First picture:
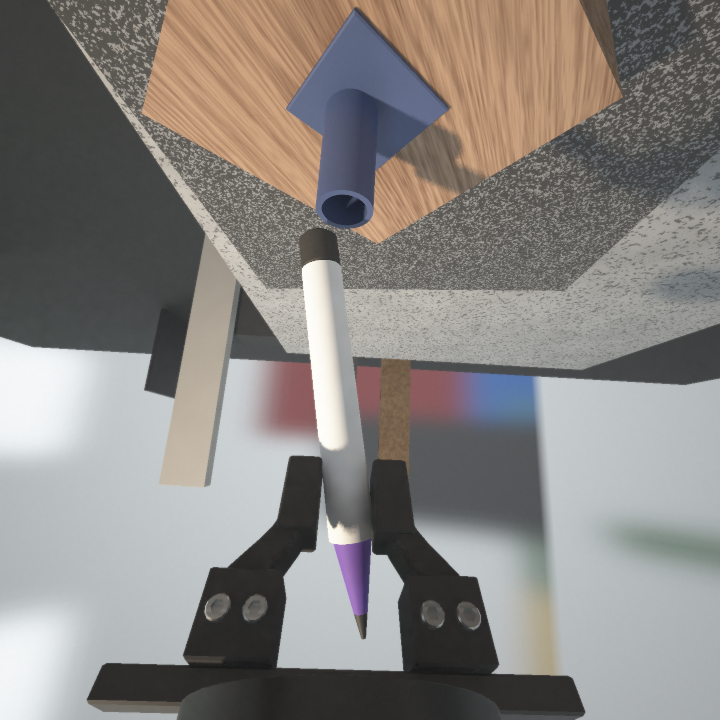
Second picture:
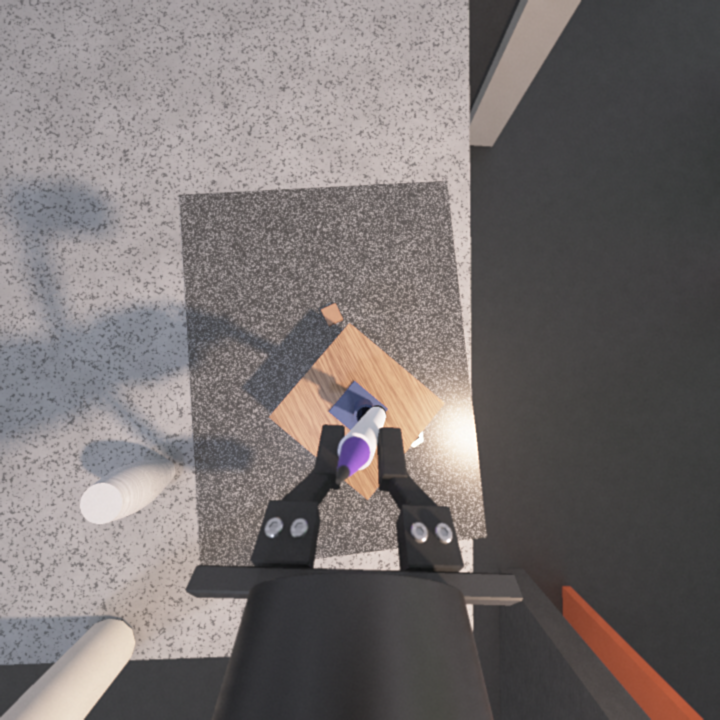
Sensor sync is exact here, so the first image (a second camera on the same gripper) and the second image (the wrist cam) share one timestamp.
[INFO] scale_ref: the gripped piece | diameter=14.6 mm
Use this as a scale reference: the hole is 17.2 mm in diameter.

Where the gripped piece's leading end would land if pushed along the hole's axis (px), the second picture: [376, 411]
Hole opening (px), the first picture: [344, 210]
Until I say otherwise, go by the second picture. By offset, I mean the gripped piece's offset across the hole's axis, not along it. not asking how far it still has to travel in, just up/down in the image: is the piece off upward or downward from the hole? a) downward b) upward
b
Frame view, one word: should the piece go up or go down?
down
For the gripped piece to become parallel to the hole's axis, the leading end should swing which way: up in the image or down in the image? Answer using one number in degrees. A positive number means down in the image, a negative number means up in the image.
-1.8
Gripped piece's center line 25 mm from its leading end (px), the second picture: [374, 418]
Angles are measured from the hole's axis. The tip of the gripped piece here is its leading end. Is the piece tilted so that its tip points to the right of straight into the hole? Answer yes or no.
yes
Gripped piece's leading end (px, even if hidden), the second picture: [377, 413]
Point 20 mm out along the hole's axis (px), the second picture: [366, 421]
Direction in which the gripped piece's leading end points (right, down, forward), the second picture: [0.14, 0.08, 0.99]
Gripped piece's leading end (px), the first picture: [317, 238]
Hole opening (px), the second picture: [365, 416]
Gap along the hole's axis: 9 mm
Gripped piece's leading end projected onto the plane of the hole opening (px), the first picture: [319, 216]
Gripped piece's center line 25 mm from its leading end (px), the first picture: [324, 299]
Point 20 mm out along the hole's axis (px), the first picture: [340, 258]
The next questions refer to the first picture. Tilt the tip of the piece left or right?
Right
